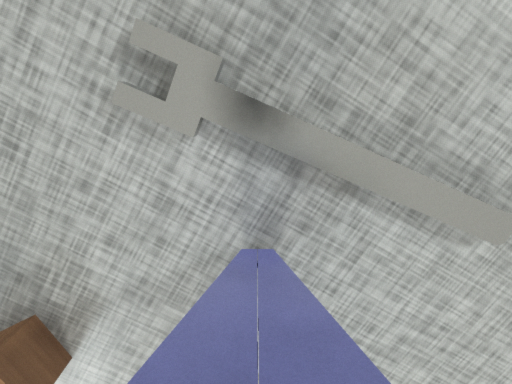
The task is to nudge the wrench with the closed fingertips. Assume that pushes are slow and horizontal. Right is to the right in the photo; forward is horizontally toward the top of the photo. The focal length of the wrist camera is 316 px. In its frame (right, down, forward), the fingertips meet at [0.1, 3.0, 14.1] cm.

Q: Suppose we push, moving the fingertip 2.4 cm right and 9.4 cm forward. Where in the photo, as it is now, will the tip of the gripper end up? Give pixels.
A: [323, 25]

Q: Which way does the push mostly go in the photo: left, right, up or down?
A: up

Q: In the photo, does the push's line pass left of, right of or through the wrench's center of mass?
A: Left of it

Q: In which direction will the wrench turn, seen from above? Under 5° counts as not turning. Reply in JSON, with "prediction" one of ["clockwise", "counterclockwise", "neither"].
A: {"prediction": "clockwise"}
